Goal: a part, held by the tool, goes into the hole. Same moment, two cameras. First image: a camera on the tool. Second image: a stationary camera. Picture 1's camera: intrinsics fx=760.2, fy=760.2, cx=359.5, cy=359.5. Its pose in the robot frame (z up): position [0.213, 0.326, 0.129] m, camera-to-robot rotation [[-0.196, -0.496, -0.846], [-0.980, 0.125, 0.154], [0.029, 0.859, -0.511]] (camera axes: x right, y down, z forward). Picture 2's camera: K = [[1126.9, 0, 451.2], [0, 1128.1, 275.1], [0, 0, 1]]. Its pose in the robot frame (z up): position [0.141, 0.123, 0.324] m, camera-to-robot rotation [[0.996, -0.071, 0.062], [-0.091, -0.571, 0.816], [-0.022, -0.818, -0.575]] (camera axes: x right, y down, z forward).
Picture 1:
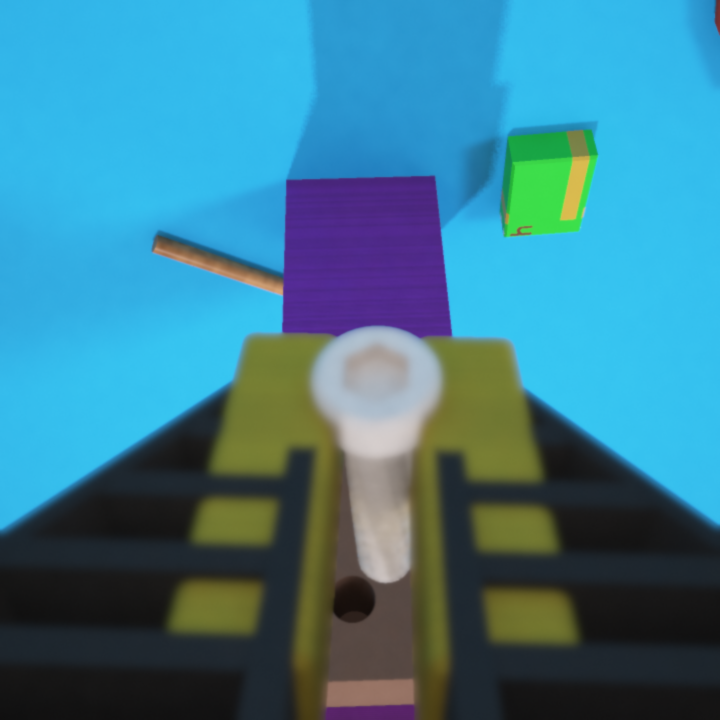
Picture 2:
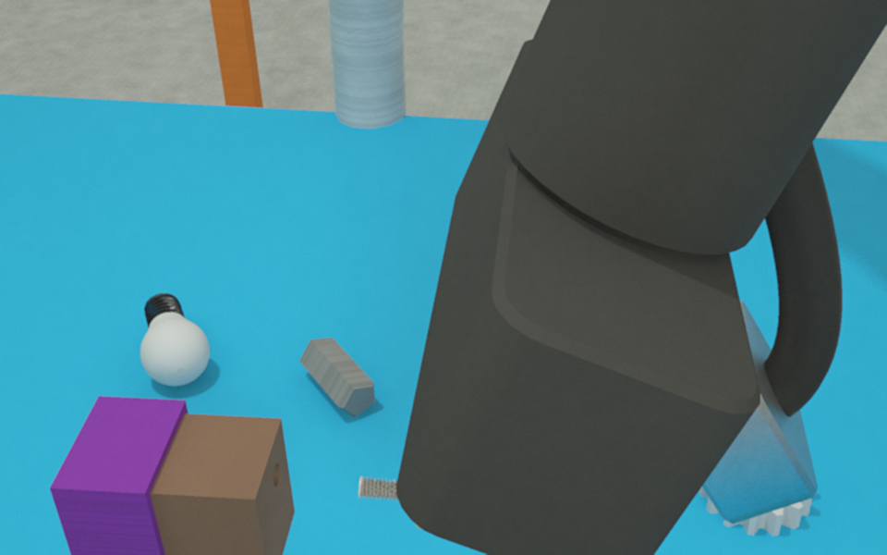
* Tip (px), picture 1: [385, 556]
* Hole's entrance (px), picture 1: [352, 599]
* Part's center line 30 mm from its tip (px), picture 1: [378, 410]
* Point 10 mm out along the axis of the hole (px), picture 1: [351, 579]
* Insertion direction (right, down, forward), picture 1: [0.01, 0.51, 0.86]
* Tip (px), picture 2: [359, 487]
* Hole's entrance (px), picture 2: [276, 474]
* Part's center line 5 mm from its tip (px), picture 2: [378, 488]
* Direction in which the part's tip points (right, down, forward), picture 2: [-1.00, -0.09, 0.01]
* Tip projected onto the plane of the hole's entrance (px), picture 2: [272, 482]
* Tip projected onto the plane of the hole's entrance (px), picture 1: [382, 607]
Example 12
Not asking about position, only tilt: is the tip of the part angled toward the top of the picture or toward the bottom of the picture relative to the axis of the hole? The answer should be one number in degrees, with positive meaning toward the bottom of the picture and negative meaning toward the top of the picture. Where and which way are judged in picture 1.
5
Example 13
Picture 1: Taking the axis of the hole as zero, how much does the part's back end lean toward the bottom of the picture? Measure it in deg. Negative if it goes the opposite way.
-5
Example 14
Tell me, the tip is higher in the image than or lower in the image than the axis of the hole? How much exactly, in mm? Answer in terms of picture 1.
Lower, 1.1 mm
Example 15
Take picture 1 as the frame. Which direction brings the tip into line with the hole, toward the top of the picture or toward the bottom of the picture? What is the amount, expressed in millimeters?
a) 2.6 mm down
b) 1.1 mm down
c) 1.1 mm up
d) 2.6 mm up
c
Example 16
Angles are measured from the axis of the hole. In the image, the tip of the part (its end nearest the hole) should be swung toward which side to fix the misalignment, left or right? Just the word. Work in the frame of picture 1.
left
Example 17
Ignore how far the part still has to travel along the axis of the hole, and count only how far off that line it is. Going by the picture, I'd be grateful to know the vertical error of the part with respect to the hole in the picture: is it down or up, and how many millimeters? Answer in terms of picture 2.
Down, 2.0 mm
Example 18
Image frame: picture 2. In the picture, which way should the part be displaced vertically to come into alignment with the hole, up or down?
Up
